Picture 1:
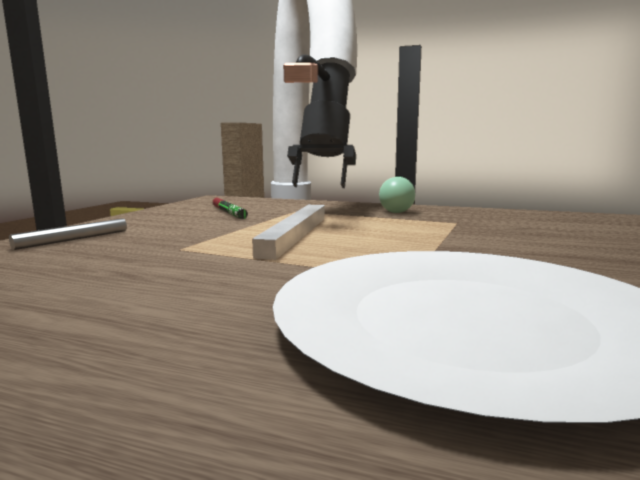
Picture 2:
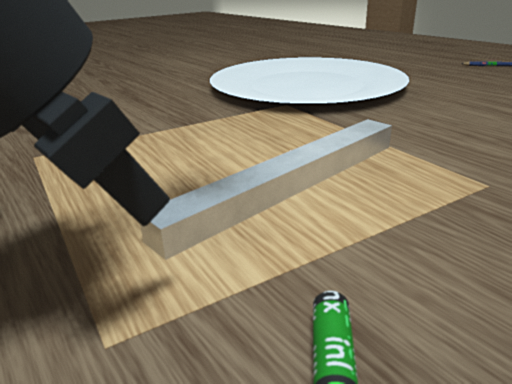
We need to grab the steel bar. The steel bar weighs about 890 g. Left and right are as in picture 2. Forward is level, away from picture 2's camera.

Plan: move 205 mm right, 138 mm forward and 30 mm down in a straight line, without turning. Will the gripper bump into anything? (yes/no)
yes
